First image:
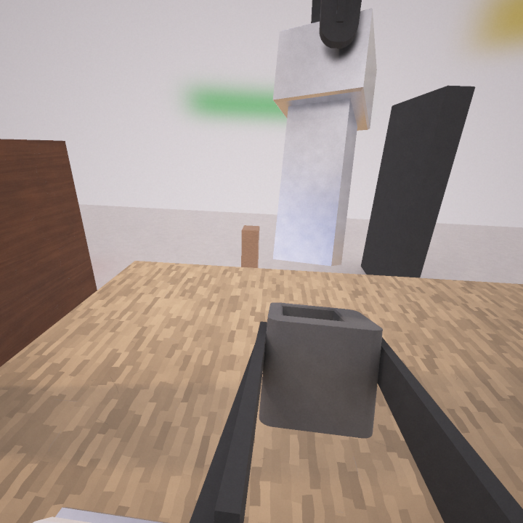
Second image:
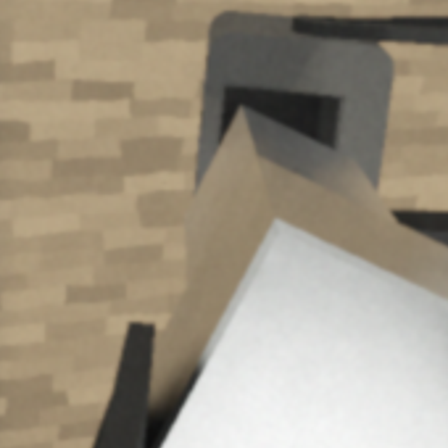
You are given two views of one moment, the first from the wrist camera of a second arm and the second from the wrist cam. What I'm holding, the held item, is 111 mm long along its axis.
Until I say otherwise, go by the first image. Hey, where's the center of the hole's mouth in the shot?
(311, 311)
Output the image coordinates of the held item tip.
(308, 261)
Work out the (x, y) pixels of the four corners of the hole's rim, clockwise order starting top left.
(282, 304), (334, 309), (346, 321), (283, 315)
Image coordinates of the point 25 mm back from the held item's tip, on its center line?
(313, 216)
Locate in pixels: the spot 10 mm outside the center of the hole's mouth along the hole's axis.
(312, 293)
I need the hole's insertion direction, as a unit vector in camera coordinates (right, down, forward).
[-0.09, 1.00, 0.02]
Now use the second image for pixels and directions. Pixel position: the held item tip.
(269, 188)
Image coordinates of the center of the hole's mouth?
(276, 147)
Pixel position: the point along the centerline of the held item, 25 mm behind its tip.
(279, 220)
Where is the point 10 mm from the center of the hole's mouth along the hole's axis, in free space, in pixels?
(278, 157)
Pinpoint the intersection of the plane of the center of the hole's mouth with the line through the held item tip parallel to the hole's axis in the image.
(263, 158)
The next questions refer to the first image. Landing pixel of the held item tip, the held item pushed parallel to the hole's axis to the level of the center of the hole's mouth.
(304, 310)
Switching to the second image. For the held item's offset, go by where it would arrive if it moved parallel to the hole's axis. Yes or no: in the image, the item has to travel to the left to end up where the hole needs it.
No
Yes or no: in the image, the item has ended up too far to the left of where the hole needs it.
Yes
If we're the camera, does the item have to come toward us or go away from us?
toward us
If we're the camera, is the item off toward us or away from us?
away from us
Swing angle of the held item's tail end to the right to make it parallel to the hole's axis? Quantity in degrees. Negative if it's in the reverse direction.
-2
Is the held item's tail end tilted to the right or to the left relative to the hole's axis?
Right
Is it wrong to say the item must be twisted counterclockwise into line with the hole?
No
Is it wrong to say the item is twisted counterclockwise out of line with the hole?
Yes
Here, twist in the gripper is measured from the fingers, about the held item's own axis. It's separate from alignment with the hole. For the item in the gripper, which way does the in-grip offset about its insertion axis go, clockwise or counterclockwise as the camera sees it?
clockwise
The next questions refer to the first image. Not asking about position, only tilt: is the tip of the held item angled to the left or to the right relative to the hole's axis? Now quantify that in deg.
Left, 1°
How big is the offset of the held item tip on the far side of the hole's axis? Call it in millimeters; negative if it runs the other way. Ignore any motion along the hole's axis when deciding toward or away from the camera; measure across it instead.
+2.6
